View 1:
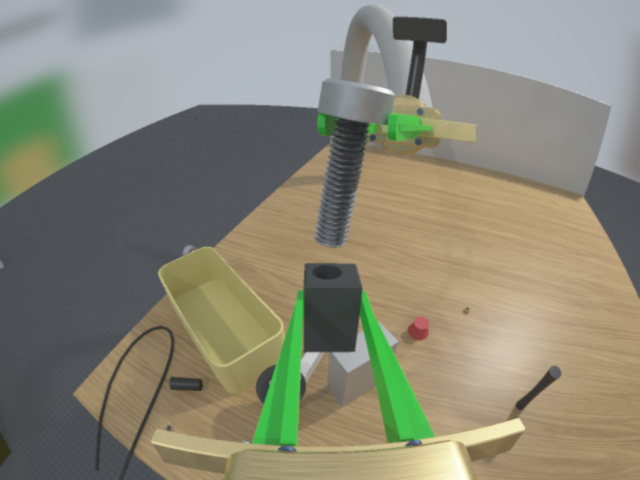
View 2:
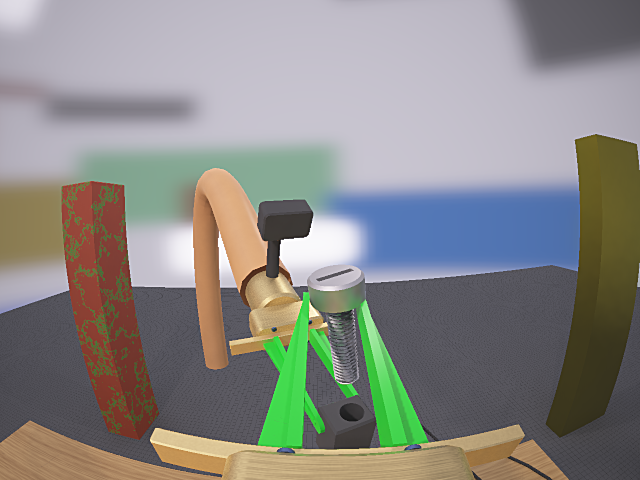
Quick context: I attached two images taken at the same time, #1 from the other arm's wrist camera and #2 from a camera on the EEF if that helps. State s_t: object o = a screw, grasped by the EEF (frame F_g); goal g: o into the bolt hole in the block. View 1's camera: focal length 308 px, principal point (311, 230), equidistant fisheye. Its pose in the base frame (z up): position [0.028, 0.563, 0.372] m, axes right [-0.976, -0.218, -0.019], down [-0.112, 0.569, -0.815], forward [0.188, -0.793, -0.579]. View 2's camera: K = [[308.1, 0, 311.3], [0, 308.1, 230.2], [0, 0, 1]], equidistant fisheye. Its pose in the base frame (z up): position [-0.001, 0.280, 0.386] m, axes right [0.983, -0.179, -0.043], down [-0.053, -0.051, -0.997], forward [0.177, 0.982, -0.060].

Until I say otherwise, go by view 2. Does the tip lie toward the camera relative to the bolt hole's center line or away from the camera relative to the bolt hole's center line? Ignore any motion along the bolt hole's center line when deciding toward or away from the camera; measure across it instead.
Away

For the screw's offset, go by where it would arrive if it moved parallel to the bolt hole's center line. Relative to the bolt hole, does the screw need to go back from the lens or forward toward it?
Forward toward the lens, 9.6 mm.

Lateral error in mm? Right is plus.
-6.7 mm

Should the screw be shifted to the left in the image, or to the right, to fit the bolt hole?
It should be shifted to the right.

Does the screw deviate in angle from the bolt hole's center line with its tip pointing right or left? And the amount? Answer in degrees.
10° right
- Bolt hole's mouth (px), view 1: (327, 272)
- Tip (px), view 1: (329, 240)
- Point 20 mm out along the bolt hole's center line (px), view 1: (328, 237)
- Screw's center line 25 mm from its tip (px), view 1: (339, 191)
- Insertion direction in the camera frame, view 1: [-0.01, 0.93, 0.36]
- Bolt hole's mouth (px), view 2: (351, 412)
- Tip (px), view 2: (346, 376)
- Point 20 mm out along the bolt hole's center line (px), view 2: (355, 392)
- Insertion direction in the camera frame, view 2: [-0.03, 0.95, 0.30]
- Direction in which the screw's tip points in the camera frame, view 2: [0.14, 0.95, 0.26]
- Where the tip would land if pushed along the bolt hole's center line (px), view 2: (343, 400)
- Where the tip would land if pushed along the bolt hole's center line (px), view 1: (328, 282)

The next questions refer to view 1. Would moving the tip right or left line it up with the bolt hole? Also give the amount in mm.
0.8 mm left

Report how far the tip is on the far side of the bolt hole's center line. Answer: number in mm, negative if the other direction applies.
-11.7

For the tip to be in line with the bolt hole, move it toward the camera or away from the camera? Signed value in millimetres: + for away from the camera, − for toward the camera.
11.7
